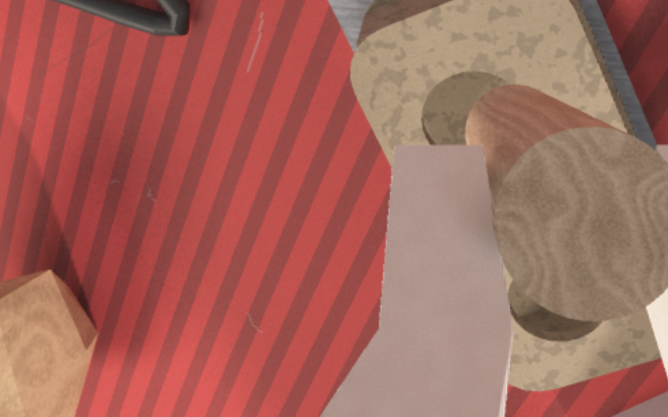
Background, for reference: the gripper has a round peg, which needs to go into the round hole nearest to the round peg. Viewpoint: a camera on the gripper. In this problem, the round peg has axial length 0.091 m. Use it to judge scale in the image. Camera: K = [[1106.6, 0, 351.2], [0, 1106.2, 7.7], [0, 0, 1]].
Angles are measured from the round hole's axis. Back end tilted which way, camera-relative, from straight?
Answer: Toward the camera.

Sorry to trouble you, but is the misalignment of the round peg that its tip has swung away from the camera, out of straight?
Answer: Yes

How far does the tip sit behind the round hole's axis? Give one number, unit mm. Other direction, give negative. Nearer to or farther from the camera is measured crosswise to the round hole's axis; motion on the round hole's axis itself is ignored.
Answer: -4

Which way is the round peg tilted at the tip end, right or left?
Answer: Left

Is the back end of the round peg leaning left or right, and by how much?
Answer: Right, 3°

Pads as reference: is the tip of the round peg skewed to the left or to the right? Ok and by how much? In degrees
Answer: 4° right
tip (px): (514, 133)
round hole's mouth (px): (474, 120)
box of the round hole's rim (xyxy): [421, 71, 528, 167]
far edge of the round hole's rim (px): (475, 167)
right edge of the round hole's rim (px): (528, 119)
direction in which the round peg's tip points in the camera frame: [0.07, 0.03, 1.00]
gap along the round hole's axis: 13 mm
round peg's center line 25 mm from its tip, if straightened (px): (519, 210)
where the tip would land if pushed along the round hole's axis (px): (513, 99)
